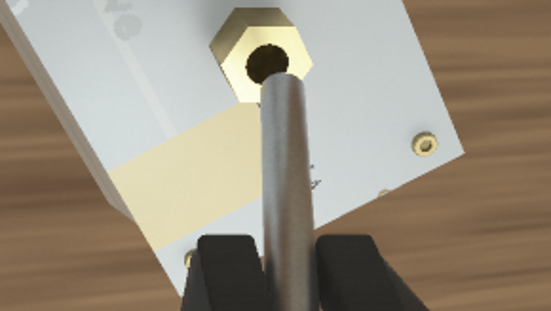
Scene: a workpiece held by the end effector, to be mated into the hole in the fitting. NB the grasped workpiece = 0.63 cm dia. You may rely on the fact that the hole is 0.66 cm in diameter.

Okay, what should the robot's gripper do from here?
Swing the workpiece's rear end 13° right and 13° toward the top of the picture, pivoting on its tip. Move the workpiece 1 mm toward the top of the picture. Then slide it straight in.

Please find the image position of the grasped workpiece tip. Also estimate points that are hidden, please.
[282, 90]

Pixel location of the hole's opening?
[267, 64]

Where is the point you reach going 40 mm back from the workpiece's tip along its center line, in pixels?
[291, 289]

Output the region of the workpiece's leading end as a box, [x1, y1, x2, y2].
[260, 72, 305, 108]

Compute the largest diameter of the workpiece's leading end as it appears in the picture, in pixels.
45 px

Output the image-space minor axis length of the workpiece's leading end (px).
36 px

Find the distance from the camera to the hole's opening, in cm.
17.7 cm

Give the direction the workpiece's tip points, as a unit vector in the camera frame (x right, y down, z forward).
[0.12, -0.64, 0.76]

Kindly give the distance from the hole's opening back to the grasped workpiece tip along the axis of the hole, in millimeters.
8 mm

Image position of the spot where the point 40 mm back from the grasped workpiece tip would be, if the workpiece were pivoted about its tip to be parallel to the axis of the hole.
[379, 224]

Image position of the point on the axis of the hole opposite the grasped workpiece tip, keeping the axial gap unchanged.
[282, 85]

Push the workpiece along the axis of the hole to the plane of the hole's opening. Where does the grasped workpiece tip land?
[267, 70]
